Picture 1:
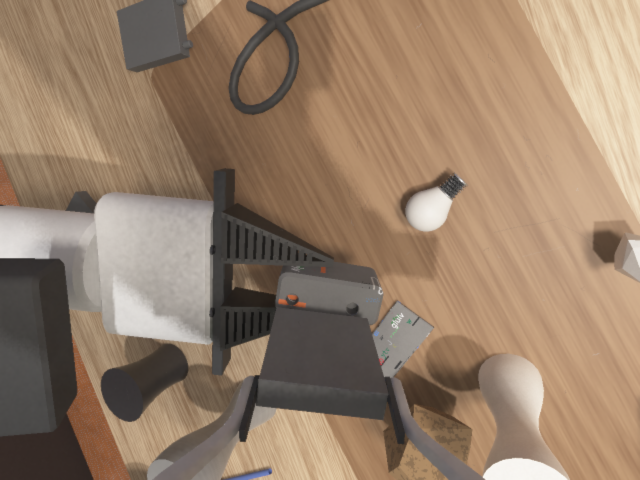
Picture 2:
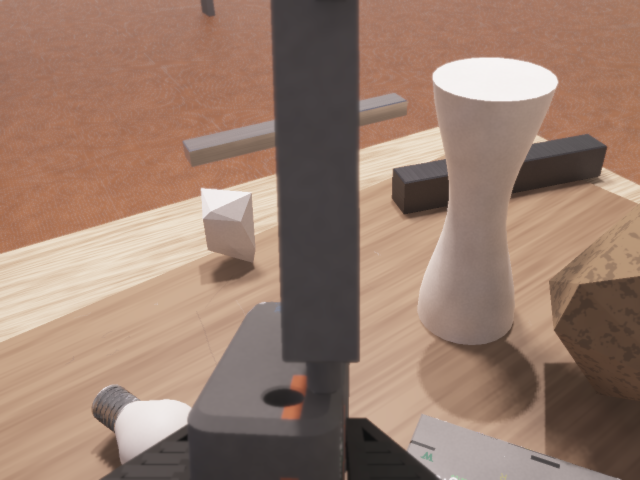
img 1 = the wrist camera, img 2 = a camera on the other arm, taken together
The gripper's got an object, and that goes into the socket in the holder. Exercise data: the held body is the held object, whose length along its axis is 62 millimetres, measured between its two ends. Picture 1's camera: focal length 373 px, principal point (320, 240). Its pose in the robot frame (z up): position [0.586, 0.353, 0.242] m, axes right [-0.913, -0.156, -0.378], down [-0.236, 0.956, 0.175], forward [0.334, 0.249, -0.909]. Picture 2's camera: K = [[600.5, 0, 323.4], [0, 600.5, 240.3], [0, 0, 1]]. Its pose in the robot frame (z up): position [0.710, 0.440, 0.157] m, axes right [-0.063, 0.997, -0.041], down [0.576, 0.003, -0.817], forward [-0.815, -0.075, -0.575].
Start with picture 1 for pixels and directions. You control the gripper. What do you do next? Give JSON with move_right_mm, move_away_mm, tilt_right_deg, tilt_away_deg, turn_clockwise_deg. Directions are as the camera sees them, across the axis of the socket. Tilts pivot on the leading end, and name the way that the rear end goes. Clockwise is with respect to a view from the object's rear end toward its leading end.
{"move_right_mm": 0.8, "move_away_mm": -5.5, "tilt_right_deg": -1, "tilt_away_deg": 1, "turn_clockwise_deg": 1}
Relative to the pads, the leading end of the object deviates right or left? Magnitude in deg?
Left, 1°
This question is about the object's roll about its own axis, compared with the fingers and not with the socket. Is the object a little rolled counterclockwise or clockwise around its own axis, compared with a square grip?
Clockwise
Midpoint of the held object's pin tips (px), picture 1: (320, 315)
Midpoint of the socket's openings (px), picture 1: (322, 304)
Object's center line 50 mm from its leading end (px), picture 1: (321, 378)
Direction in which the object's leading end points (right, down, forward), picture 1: [-0.01, -0.25, 0.97]
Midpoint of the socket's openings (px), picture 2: (296, 354)
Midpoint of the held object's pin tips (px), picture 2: (328, 348)
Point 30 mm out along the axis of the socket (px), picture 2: (295, 178)
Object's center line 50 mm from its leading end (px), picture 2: (324, 39)
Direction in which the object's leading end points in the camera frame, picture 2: [0.02, 0.98, 0.21]
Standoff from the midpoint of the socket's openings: 1.2 mm
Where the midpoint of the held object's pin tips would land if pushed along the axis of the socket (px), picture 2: (328, 355)
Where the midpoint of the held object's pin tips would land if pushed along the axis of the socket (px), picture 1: (320, 314)
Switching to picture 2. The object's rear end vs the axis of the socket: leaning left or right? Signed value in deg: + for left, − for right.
1
